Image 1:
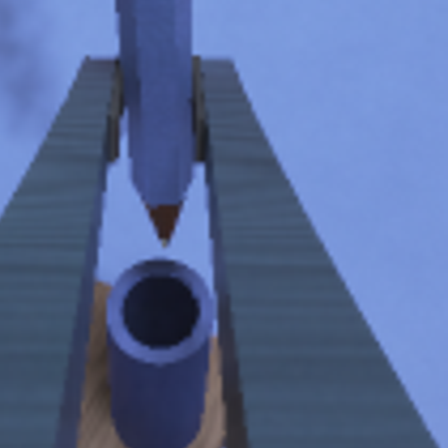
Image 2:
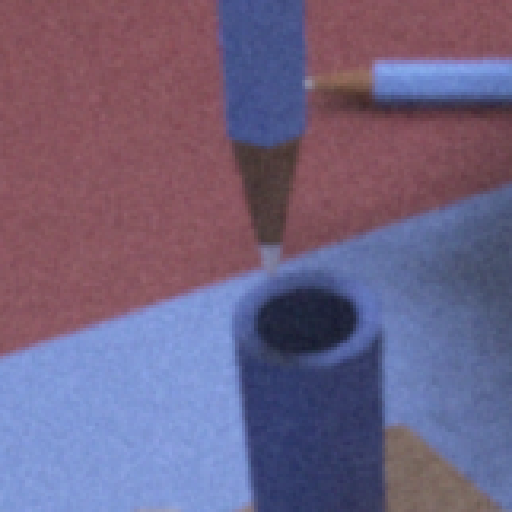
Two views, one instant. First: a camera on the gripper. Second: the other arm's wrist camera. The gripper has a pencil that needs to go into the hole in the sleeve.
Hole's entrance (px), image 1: [160, 309]
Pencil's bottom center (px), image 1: [165, 246]
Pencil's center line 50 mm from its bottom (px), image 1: [157, 74]
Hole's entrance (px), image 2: [306, 317]
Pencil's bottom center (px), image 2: [271, 274]
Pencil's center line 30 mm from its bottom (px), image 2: [262, 55]
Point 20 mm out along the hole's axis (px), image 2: [297, 189]
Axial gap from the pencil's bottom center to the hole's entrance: 11.2 mm
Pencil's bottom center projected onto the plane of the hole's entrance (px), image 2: [277, 343]
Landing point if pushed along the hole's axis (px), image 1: [164, 276]
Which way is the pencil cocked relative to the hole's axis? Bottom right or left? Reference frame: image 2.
Left
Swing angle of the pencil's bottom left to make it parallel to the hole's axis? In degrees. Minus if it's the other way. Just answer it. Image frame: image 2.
-2
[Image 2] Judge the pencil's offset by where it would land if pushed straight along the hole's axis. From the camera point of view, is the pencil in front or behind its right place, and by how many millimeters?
In front, 4.8 mm
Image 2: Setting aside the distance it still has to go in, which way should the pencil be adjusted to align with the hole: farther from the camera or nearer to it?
Farther
